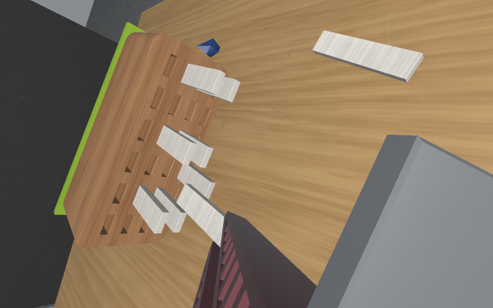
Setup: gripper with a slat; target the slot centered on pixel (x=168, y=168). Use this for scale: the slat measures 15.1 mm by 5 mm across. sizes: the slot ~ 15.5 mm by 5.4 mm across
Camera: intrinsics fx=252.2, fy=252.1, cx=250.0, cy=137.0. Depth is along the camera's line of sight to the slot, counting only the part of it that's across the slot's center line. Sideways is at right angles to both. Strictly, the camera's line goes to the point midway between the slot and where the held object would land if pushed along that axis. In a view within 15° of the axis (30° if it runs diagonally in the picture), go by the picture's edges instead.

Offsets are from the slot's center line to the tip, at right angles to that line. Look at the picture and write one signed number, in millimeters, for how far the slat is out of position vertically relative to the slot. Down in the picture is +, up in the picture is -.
+6 mm
